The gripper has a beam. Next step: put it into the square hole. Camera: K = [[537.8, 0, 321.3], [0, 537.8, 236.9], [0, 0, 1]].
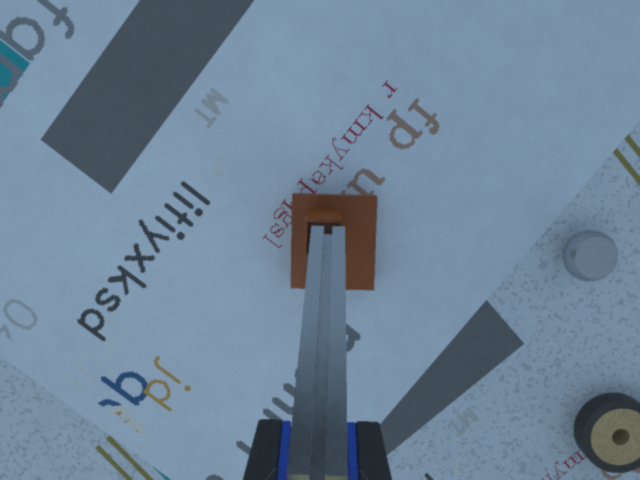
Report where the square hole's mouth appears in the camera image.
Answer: (323,238)
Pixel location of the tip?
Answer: (327,240)
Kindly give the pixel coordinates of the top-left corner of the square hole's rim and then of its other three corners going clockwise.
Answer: (307,221), (340,222), (339,255), (306,254)
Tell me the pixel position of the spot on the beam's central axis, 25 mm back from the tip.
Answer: (326,270)
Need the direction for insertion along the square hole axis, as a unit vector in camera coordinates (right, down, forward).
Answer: [0.01, -0.13, 0.99]
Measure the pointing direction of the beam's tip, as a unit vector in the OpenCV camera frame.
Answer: [0.03, -0.50, 0.87]
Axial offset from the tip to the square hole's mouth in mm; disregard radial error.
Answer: Hard to tell from nearly end-on: about 1 to 27 mm. A side view would settle it.
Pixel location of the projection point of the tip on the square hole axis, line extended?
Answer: (323,241)
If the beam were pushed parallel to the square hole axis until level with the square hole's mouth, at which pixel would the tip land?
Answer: (327,238)
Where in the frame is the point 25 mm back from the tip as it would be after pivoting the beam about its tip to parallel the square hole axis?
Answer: (328,248)
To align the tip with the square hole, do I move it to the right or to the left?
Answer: Left
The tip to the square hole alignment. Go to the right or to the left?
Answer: Left
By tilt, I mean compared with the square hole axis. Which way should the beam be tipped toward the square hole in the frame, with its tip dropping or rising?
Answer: dropping
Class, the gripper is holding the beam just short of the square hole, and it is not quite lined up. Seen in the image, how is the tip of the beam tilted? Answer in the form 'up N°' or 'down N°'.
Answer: up 22°
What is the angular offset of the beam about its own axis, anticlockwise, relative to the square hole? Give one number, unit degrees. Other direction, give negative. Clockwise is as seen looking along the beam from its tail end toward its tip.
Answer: 0
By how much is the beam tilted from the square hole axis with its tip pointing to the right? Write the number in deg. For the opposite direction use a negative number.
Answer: 2
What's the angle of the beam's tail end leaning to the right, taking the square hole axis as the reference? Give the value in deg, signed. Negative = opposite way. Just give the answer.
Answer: -2
